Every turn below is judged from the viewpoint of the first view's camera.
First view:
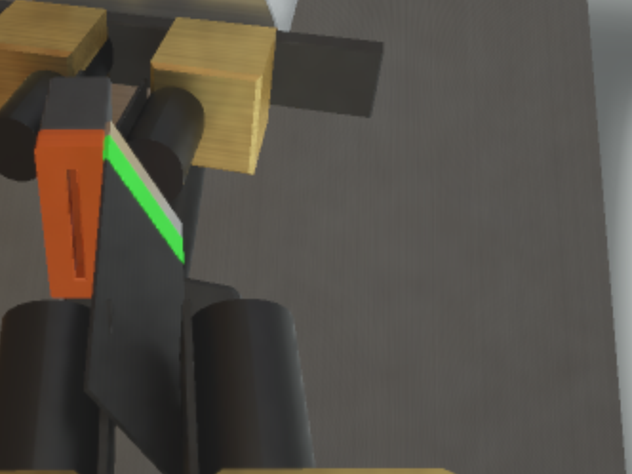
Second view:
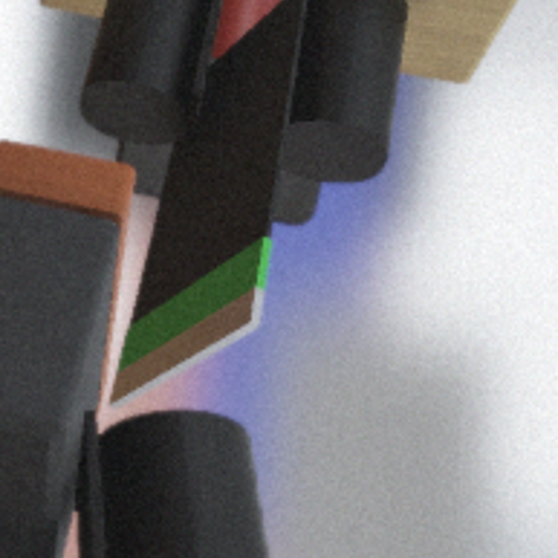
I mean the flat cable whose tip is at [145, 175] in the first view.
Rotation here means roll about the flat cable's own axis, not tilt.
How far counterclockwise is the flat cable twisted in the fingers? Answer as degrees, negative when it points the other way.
+29
